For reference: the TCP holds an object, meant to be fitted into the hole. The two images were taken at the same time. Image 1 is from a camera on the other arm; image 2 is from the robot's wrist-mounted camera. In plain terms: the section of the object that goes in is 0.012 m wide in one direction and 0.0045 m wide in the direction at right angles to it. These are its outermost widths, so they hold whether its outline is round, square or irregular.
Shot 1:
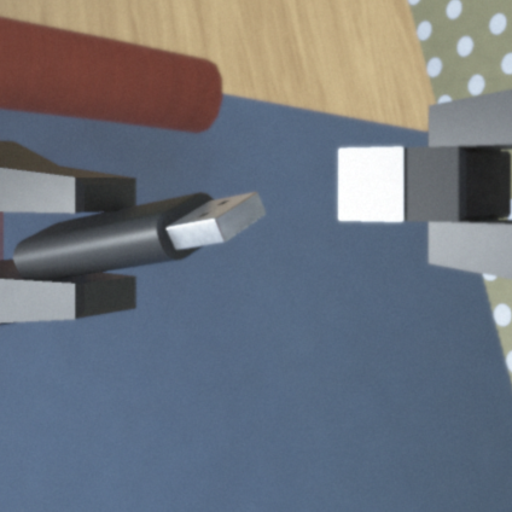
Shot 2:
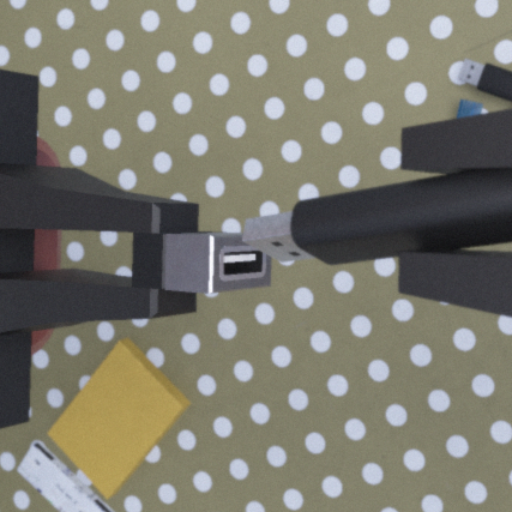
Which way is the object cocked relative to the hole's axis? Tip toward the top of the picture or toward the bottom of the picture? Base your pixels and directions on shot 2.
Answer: down
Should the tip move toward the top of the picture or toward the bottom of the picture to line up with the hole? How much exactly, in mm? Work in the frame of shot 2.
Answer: 4.5 mm down
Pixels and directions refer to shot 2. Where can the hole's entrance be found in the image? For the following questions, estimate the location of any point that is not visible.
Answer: [243, 262]
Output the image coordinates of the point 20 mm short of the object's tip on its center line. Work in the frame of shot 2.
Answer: [351, 228]
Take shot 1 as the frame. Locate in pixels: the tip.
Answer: [242, 215]
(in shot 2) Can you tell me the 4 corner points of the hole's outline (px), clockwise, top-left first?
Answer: [223, 252], [262, 250], [262, 271], [223, 275]
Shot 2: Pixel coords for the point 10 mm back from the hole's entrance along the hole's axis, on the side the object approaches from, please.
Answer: [280, 264]
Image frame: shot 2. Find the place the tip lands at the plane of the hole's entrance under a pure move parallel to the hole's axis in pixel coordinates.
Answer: [196, 238]
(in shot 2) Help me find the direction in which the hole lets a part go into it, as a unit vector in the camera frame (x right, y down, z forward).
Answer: [-0.88, -0.01, 0.47]
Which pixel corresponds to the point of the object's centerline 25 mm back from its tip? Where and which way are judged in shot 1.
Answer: [144, 233]
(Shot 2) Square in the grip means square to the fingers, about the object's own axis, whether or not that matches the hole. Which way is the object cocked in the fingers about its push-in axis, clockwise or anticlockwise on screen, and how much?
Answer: clockwise, 22°
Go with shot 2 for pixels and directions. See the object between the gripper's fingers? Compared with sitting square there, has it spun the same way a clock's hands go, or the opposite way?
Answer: It has spun the same way as a clock's hands, by 22°.
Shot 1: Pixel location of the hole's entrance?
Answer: [369, 184]
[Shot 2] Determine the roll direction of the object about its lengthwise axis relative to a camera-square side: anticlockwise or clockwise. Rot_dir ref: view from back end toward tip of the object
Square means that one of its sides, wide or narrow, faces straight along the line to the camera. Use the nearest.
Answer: clockwise
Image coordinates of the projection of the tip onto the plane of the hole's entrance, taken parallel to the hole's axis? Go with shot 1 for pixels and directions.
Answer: [321, 217]
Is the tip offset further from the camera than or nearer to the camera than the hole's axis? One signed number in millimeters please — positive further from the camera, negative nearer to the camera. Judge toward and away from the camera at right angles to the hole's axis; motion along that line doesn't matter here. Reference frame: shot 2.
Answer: -14.4
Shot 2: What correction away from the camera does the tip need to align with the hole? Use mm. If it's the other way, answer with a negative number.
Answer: 14.4
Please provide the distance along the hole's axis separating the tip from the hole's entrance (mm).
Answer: 17.2
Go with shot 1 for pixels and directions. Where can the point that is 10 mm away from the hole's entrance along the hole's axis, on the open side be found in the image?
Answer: [325, 184]
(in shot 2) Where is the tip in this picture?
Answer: [263, 241]
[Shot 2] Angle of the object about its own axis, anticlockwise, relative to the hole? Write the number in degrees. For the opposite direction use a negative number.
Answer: -22
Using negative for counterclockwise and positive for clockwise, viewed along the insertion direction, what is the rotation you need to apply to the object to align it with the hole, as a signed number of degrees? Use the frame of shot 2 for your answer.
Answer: -22°
